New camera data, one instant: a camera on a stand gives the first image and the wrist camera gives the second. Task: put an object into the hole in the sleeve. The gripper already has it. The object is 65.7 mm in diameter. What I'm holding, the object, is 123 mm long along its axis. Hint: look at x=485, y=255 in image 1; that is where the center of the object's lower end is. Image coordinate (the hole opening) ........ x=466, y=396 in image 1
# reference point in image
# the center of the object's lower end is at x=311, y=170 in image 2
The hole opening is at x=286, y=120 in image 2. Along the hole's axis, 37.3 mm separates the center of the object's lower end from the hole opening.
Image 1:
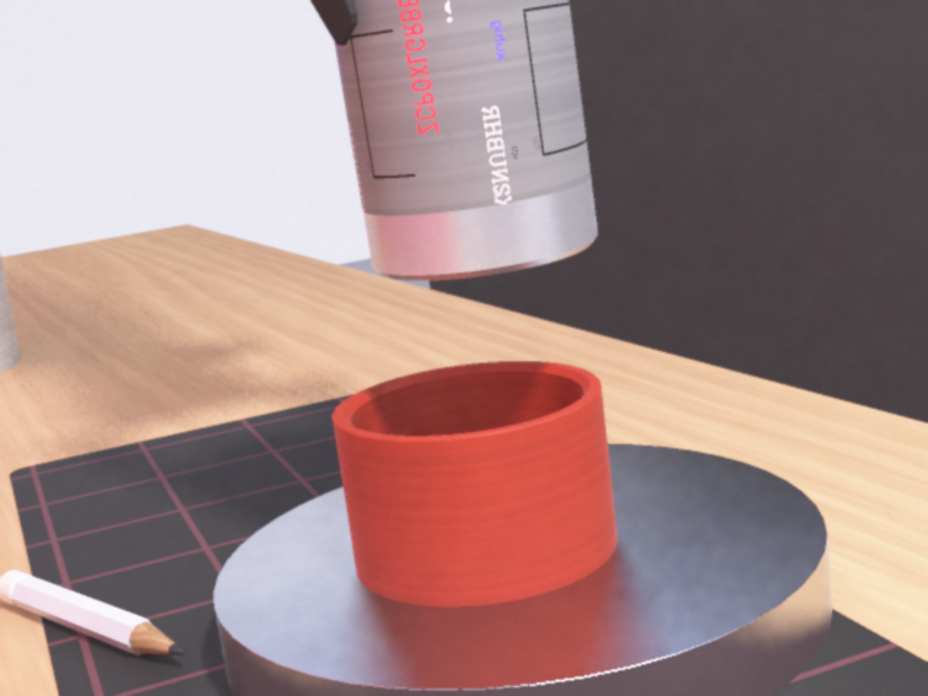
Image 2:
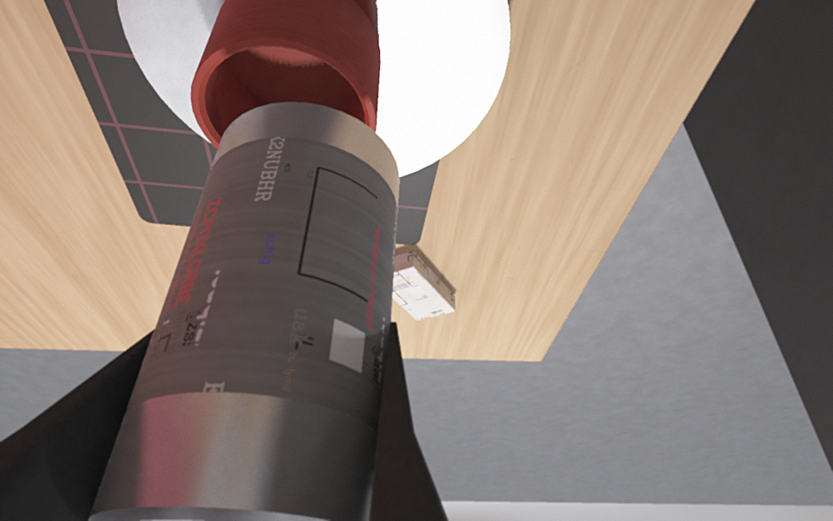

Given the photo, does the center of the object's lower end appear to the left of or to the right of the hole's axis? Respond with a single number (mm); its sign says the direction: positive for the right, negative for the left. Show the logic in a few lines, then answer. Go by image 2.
Leading end at x=311, y=170, hole at x=286, y=120
Gap along the axis ≈ 37.3 mm
Pushed straight in, it lands at x=321, y=105
Its miss has a component of 32.5 px to the right
Scale that way ≈ 2.48 px/mm
Offset = 32.5 / 2.48 = 13.1 mm
Answer: 13.1

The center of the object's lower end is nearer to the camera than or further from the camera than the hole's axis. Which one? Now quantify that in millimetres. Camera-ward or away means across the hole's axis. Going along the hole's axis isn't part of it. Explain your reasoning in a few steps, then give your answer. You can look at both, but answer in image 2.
Image 2: leading end at x=311, y=170, hole at x=286, y=120
Image 1: leading end at x=485, y=255, hole at x=466, y=396
Let g be the gap along the axis, d the offset away from image 2's camera, and s the offset to the right in image 2
s ≈ 13.1 mm
In image 2 it looks 15.3 mm out along the axis: 0.67 g + 0.74 d - 0.03 s = 15.3
In image 1 it looks 39.8 mm out along the axis: 0.96 g - 0.26 d + 0.05 s = 39.8
Solving: g = 37.4 mm, d = -12.6 mm
Answer: nearer, 12.6 mm

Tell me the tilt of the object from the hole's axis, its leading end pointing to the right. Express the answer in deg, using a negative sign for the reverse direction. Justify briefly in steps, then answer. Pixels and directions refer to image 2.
Leading end at x=311, y=170
50 mm back along its center line: x=289, y=284
If it were straight, that would be at x=293, y=284
The difference has a component of 4.1 px to the left
At about 3.23 px/mm, that's 4.1 / 3.23 = 1.3 mm
Its back end leans asin(1.3 / 50) = 1° that way, so its leading end points to the right
Answer: 1
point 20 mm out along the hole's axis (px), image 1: x=457, y=328
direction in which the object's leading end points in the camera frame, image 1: [0.15, 0.96, 0.24]
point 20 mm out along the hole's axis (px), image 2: x=279, y=153
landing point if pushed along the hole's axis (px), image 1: x=500, y=379

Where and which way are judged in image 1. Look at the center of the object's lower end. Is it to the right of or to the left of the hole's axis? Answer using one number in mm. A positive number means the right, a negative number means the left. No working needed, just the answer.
10.5

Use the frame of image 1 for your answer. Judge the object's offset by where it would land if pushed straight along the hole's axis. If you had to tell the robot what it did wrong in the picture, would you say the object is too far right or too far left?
I'd say it's too far right.
